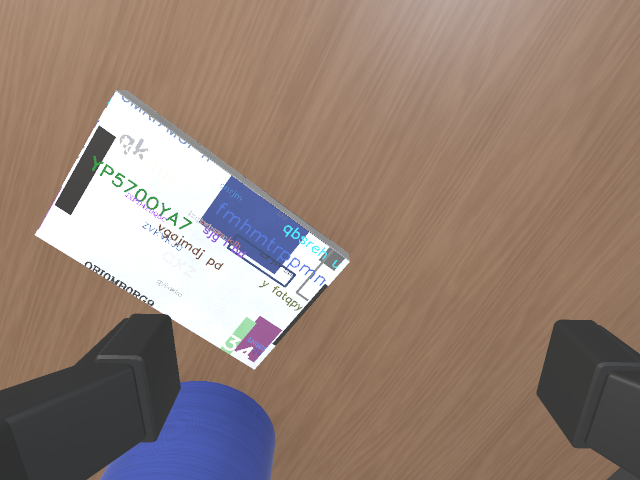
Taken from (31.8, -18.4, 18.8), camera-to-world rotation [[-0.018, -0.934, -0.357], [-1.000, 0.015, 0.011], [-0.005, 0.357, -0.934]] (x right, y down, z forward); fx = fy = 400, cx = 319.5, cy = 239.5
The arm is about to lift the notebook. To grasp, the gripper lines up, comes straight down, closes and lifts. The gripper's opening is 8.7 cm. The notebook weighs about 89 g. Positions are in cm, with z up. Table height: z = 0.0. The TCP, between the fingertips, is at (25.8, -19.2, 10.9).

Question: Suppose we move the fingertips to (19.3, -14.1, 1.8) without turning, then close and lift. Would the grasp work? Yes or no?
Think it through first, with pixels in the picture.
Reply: Open fingertips: (158, 349) and (328, 352)
Their height above the table: 1.8 cm
Way in: clear.
Between the pads: nothing. They close 0.7 cm short of it.
Answer: No
